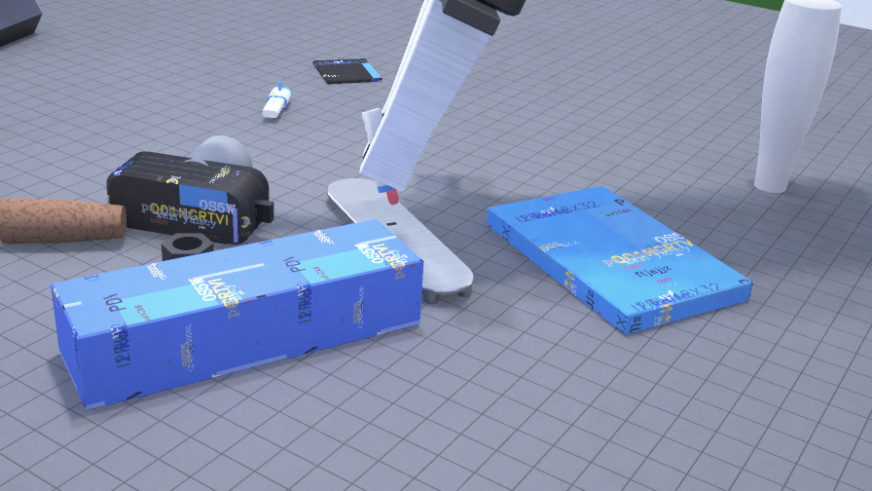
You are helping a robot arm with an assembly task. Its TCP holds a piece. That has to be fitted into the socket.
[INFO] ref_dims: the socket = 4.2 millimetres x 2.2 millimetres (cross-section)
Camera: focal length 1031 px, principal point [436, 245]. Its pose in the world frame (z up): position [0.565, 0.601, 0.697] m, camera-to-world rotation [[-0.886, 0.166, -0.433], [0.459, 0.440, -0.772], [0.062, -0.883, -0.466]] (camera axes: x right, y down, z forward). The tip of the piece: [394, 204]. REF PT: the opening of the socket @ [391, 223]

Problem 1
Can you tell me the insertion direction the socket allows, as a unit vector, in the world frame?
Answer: [0.00, 0.00, -1.00]
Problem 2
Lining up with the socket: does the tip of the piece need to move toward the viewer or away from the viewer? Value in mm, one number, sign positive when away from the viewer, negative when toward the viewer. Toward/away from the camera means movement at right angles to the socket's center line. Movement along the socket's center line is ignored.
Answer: -1.2
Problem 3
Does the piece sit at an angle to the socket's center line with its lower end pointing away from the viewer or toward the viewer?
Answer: toward
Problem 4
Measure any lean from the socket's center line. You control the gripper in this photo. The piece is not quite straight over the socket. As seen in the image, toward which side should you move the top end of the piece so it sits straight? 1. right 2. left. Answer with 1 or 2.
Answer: 1
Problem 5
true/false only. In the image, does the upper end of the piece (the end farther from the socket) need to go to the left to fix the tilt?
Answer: false
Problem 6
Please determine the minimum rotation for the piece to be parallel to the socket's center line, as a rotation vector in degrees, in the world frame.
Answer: [-21, -8, 0]
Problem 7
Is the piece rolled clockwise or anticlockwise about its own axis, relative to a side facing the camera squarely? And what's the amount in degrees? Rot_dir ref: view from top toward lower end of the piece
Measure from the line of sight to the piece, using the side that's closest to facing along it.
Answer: Hard to tell from this view: probably between 6 degrees clockwise and 44 degrees anticlockwise. A closer look or another angle would help.
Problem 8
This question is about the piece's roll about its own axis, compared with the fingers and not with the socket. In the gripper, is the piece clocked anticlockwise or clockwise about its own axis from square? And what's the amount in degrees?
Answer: Can't tell exactly from this view: probably between 5 degrees clockwise and 45 degrees anticlockwise. A closer look or another angle would help.
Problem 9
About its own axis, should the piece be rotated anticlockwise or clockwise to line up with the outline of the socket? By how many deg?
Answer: Can't tell exactly from this view: probably between 26 degrees clockwise and 24 degrees anticlockwise. I'd look again from closer, or from another side.
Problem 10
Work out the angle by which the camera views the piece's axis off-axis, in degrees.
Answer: 80 degrees
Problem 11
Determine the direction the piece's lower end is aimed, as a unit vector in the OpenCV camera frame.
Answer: [0.23, 0.95, 0.22]
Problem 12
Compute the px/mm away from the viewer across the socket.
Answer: 1.2
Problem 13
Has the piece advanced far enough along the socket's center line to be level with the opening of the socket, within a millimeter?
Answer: no
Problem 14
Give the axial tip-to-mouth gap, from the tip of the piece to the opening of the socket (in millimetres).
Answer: 8.0 mm
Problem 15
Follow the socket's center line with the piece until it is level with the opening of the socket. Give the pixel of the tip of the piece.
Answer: [393, 222]
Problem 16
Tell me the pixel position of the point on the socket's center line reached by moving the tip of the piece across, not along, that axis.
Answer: [392, 205]
